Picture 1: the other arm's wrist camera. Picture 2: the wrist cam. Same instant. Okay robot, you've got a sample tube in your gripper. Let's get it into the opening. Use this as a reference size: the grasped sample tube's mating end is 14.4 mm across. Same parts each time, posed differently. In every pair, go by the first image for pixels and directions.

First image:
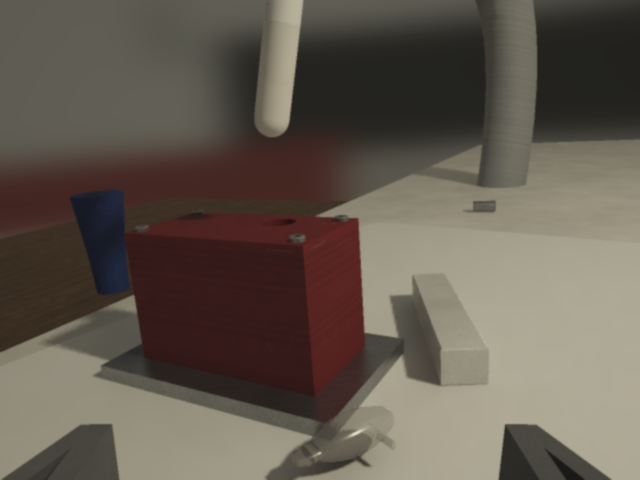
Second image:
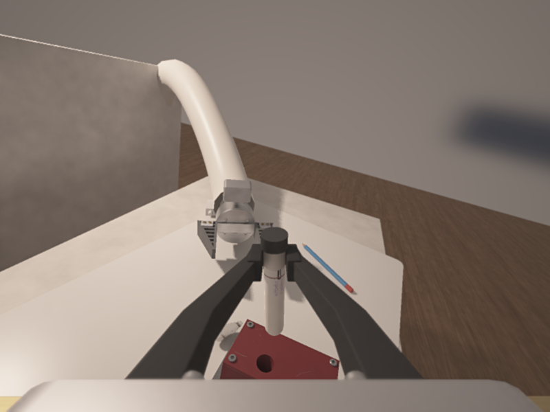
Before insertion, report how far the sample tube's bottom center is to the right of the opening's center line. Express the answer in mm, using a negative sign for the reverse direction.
-0.4
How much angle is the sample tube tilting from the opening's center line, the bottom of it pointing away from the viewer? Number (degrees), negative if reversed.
3

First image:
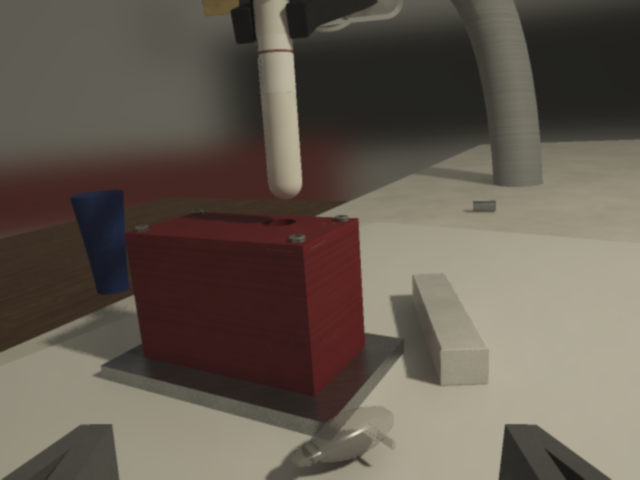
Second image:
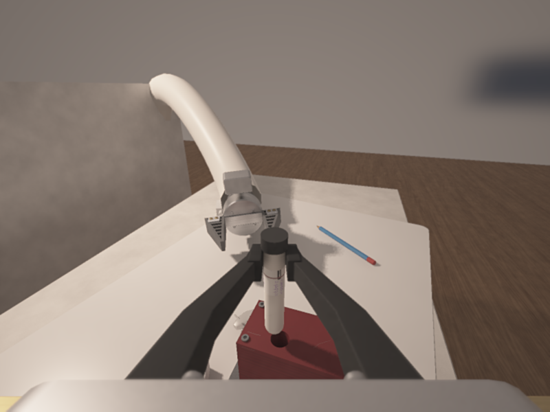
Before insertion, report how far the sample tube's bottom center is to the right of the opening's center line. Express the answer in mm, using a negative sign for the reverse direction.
4.3
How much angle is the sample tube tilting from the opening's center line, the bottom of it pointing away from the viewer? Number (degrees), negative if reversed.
-2

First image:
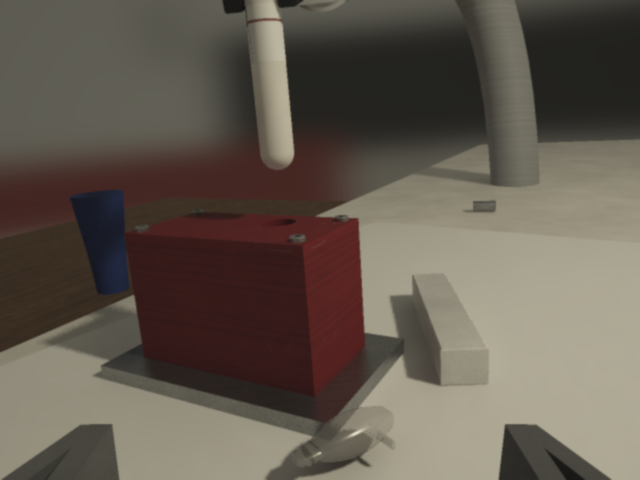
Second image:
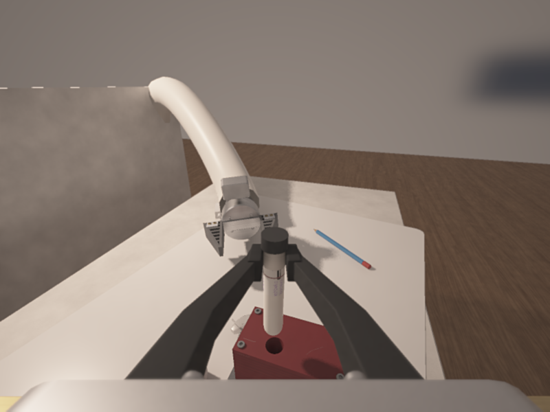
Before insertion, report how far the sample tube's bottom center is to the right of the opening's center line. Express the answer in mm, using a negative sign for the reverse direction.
2.1
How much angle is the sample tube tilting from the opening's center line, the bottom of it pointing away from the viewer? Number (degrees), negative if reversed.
-1
